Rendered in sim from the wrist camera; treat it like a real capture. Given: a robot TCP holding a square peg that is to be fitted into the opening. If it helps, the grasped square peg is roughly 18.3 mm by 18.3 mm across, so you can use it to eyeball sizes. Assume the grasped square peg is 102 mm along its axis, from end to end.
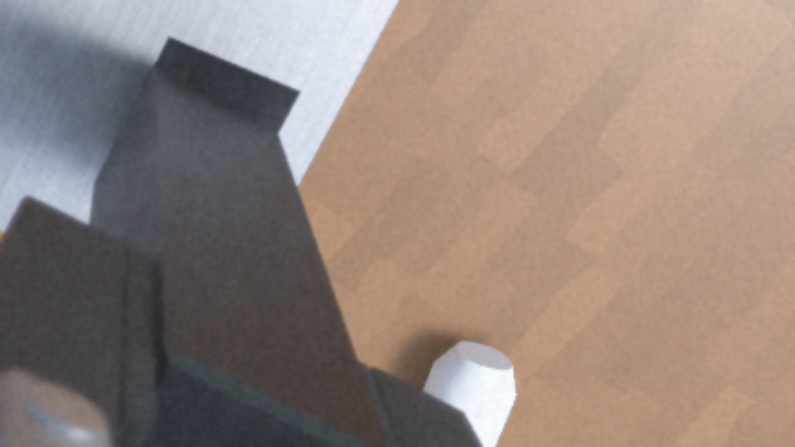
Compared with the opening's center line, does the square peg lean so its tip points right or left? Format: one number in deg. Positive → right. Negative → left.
3
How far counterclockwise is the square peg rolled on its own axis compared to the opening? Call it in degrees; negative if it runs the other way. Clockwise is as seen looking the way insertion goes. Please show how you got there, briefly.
Across its tip, its midline runs from [130, 125] to [238, 179]
Matched to the opening, that would run from [129, 127] to [239, 177]
So it's rolled about 2° clockwise
Answer: -2
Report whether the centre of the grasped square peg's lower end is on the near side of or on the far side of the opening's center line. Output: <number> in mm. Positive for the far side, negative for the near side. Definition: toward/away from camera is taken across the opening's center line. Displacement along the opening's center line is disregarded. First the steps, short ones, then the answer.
Tip at [184, 152], opening at [202, 127]
Gap along the axis ≈ 4.2 mm
Pushed straight in, it lands at [180, 139]
Its miss has a component of 4.0 px to the far side
Scale that way ≈ 6.53 px/mm
Offset = 4.0 / 6.53 = 0.6 mm
Answer: 0.6
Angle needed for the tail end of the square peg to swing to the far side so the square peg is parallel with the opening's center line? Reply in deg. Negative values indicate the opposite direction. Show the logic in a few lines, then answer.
If it were straight, the square peg would be seen about 26° from end-on
It's seen about 15° from end-on
Its tail end leans 26 - 15 = 11° to the near side, so its tip points to the far side
Answer: 11
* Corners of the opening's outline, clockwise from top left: [168, 36], [301, 91], [235, 215], [103, 164]
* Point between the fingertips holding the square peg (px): [208, 381]
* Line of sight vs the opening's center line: 26 degrees
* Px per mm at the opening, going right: 7.2
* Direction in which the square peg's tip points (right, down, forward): [-0.02, -0.13, 0.99]
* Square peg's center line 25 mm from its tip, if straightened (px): [211, 239]
